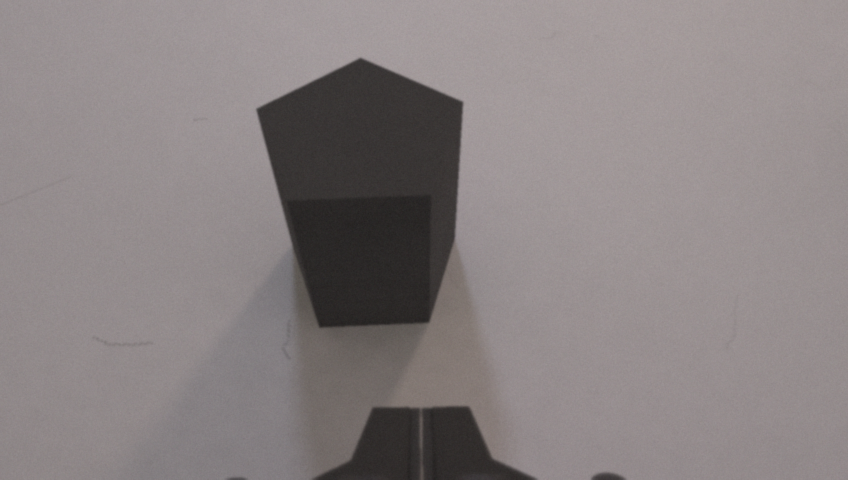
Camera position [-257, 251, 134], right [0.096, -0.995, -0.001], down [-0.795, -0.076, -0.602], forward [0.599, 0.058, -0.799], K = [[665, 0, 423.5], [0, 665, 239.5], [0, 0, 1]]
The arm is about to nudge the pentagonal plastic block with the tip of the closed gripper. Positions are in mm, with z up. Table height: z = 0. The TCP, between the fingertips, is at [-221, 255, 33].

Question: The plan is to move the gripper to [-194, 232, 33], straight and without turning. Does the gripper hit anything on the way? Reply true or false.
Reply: false

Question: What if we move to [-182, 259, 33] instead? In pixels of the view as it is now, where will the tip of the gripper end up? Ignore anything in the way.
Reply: [419, 242]

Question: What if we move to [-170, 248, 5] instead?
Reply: [474, 278]

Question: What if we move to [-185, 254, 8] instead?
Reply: [441, 327]

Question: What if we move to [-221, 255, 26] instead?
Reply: [421, 466]

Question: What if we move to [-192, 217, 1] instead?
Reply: [612, 386]

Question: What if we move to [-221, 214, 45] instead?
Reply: [725, 449]
